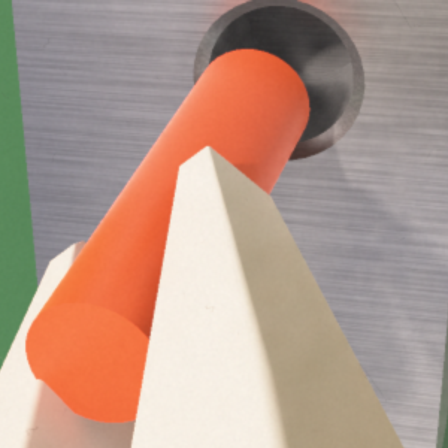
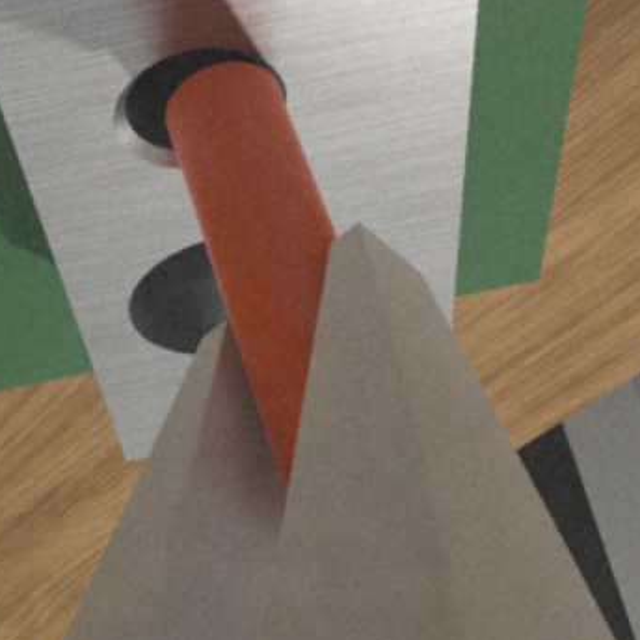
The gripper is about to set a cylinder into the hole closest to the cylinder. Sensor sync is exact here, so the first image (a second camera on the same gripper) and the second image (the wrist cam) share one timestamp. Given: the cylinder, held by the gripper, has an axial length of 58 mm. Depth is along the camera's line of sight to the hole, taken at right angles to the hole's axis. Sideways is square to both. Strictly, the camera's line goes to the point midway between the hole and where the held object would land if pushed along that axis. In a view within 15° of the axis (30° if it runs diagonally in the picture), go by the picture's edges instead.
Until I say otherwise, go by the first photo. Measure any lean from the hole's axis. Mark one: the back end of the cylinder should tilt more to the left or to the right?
right

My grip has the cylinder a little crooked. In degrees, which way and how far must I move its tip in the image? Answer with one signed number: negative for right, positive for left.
2°

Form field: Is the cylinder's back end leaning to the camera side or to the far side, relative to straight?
The back end leans 6° to the far side.

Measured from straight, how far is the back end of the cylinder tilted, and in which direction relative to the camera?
6°, away from the camera

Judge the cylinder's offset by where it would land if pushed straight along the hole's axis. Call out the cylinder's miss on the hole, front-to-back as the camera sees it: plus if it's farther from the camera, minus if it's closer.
+3 mm

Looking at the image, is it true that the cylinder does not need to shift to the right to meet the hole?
No

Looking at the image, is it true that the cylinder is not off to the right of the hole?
Yes
